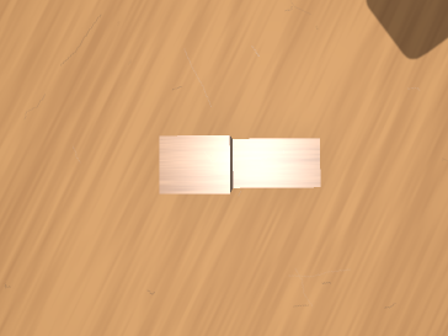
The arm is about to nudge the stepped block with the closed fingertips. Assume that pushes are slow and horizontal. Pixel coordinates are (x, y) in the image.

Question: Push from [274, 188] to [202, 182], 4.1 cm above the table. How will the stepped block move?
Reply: It slides, and turns clockwise by about 20° (seen from above).
